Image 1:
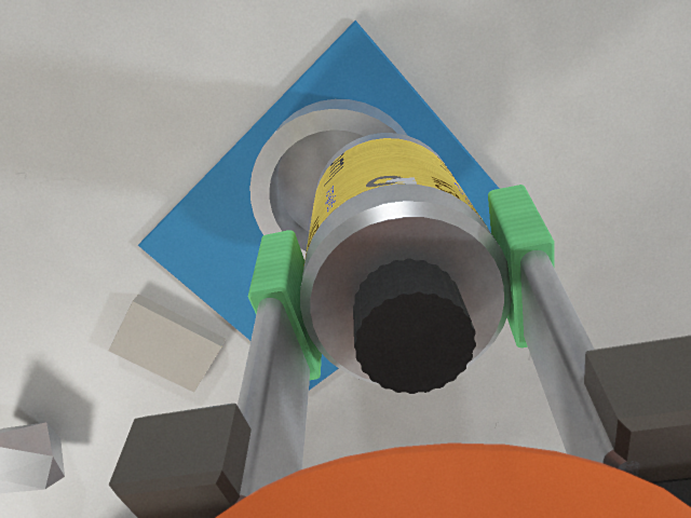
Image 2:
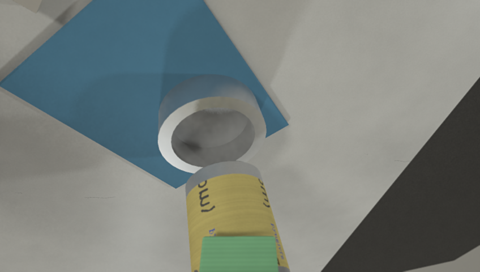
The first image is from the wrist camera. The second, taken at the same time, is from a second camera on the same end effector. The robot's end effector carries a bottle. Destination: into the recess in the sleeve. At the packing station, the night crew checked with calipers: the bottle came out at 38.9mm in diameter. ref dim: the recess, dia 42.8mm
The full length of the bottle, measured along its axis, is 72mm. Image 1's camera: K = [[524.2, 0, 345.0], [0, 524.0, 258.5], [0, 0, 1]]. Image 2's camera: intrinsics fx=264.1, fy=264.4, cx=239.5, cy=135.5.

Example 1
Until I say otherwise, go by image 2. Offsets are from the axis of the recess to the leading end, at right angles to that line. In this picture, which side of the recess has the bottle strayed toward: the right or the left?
It has strayed toward the right.
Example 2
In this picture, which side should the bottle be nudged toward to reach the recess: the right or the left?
It should be nudged toward the left.
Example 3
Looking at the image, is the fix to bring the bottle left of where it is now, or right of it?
The fix is to bring it left.
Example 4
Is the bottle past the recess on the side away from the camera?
Yes
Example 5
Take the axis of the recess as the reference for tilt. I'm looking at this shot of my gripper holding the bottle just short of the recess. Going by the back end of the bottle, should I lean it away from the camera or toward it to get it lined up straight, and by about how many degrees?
Toward the camera, 3°
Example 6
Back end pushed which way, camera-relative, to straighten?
Toward the camera.
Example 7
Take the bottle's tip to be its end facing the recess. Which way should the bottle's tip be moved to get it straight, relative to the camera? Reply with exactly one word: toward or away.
away
